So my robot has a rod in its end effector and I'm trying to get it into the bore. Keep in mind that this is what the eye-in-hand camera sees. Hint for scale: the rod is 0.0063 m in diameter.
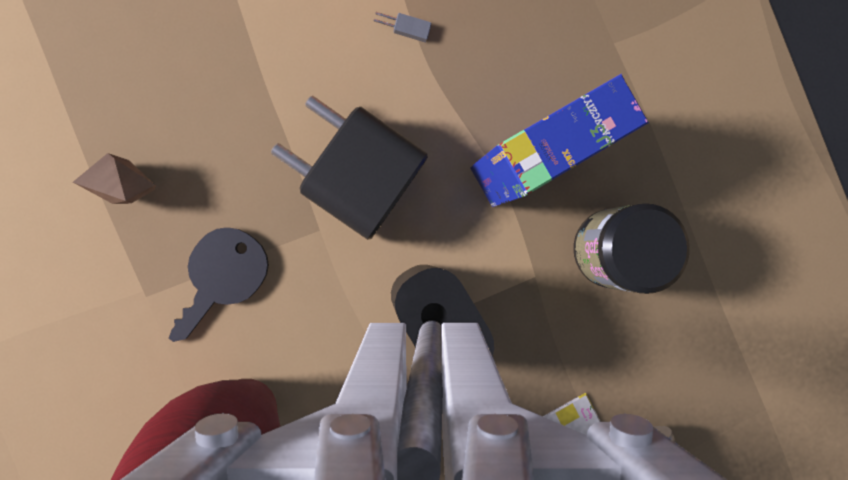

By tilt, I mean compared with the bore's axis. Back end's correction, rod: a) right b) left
a
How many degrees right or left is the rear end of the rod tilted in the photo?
8° left.
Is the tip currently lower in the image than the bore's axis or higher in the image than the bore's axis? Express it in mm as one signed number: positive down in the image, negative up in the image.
1.6
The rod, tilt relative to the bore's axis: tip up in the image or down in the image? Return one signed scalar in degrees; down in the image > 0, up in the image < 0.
-5
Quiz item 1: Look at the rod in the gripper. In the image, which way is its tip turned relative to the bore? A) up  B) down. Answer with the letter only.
A
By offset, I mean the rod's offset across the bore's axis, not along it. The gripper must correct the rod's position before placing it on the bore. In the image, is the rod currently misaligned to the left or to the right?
To the left
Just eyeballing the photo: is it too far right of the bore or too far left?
It's too far left.
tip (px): (432, 333)
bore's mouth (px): (434, 316)
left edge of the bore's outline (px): (420, 316)
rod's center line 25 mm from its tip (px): (428, 361)
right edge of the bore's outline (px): (447, 315)
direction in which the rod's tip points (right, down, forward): [0.04, -0.07, 1.00]
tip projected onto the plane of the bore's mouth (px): (423, 321)
